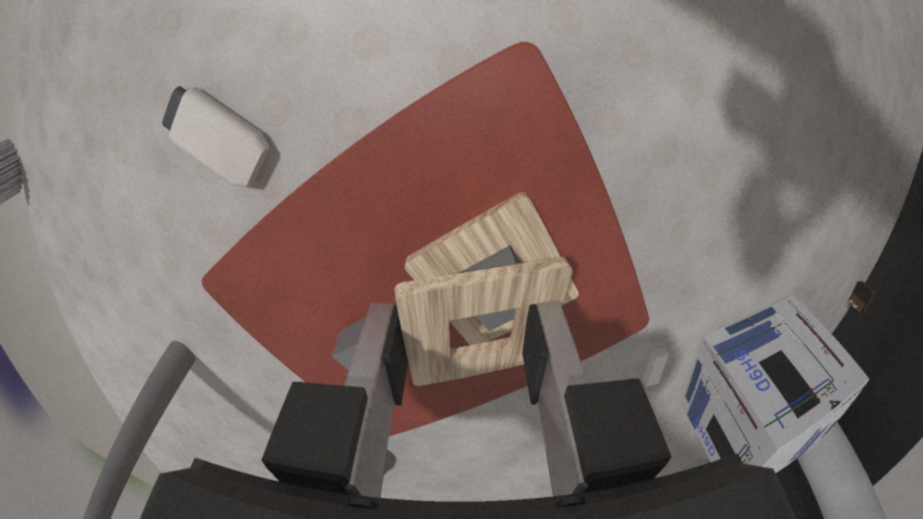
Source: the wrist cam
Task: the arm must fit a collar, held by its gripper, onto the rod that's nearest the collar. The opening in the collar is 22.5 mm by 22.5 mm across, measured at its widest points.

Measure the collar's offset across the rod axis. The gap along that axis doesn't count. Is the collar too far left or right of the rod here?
left
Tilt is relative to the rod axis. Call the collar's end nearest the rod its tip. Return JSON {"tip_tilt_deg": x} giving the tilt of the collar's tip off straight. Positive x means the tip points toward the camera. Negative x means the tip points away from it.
{"tip_tilt_deg": 13.2}
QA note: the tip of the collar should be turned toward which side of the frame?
Right
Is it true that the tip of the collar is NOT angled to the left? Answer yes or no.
no
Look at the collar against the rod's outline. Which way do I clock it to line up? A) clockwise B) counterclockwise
B
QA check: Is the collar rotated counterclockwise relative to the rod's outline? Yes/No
No
